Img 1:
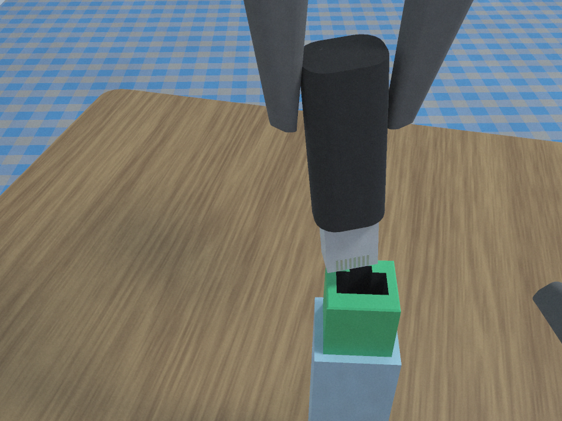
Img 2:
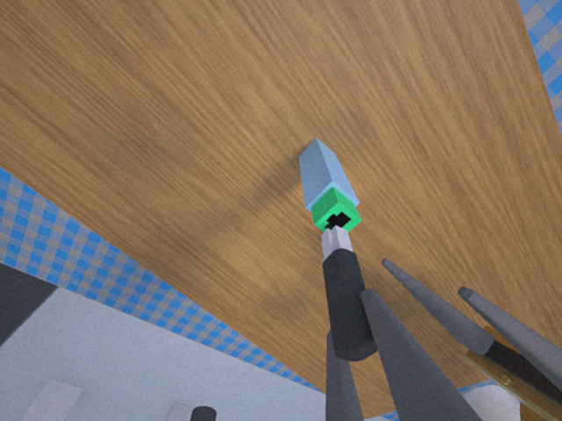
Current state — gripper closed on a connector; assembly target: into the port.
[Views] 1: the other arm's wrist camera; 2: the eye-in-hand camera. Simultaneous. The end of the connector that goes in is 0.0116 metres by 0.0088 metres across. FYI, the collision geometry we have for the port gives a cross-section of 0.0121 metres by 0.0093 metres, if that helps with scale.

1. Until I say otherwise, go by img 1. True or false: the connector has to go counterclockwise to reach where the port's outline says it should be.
False.

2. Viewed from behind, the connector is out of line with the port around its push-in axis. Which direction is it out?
Counterclockwise

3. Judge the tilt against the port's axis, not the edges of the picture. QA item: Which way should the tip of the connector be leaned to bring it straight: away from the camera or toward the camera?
The tip should be leaned 5° toward the camera.

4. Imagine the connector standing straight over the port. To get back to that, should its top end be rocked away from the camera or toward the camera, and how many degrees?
Away from the camera, 5 degrees.

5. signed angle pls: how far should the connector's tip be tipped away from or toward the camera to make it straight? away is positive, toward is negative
-5°

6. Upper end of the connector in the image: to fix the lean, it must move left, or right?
right

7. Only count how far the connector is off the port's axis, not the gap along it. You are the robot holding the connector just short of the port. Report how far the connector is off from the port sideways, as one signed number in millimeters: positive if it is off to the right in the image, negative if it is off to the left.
-4 mm
